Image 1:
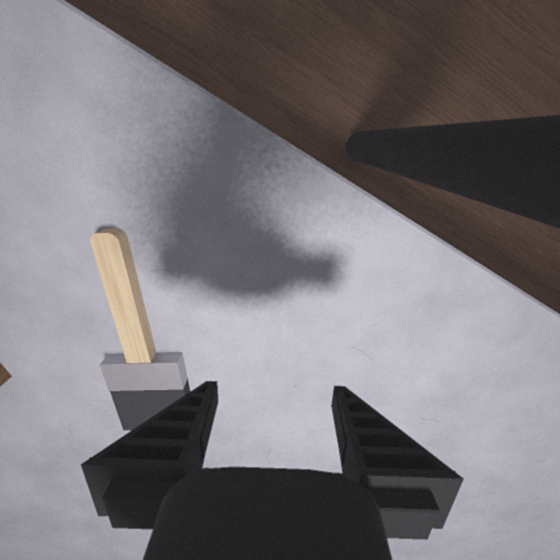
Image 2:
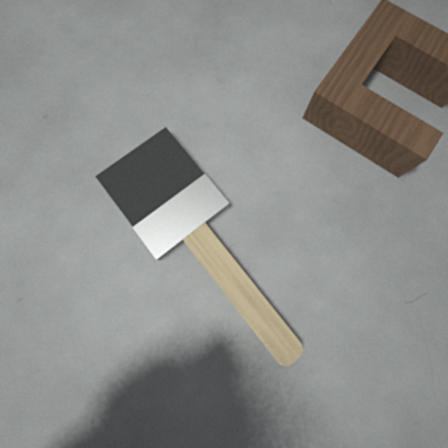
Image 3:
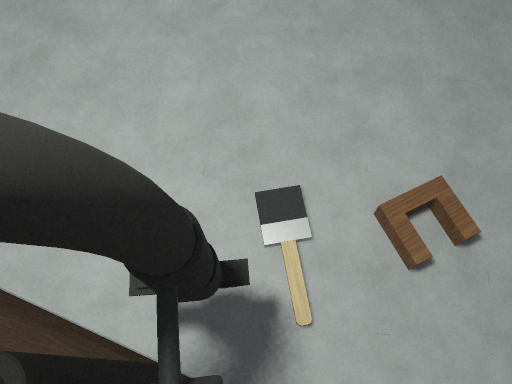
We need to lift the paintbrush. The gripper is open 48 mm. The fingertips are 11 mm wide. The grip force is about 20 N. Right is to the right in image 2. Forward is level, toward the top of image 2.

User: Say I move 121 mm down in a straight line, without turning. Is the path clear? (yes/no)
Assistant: no
